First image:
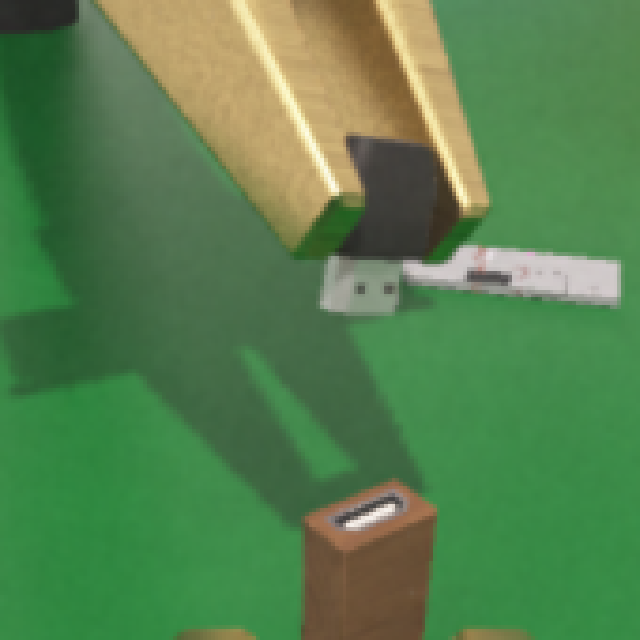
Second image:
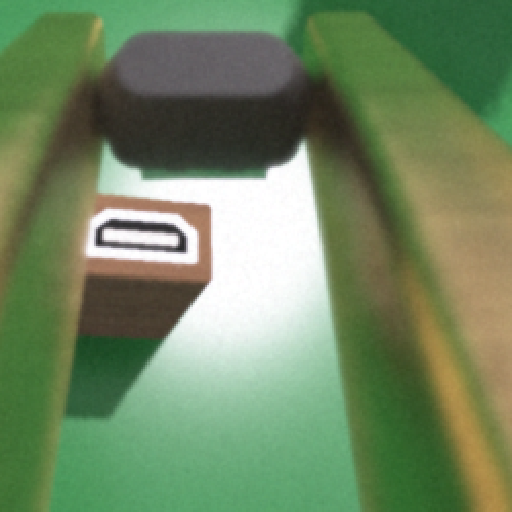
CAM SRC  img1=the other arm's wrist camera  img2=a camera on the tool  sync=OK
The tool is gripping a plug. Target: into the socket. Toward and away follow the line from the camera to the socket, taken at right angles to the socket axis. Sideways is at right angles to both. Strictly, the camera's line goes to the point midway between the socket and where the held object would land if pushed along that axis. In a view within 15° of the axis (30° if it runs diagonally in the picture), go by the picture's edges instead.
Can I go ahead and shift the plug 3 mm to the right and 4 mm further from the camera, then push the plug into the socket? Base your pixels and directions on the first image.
No. That move goes the wrong way. Swing the plug's top 7 degrees to the left and 14 degrees nearer to the camera, pivoting on its tip. Move the plug 3 mm to the right and 4 mm nearer to the camera. Then guide it straight in.
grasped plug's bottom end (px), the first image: (361, 311)
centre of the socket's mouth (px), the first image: (371, 512)
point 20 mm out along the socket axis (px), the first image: (376, 416)
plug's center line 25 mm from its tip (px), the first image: (388, 147)
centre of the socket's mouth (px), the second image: (142, 235)
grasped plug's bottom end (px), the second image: (204, 162)
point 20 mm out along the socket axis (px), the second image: (171, 181)
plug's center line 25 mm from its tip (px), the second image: (204, 68)
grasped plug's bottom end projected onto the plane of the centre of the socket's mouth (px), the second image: (142, 269)
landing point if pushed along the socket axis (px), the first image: (352, 500)
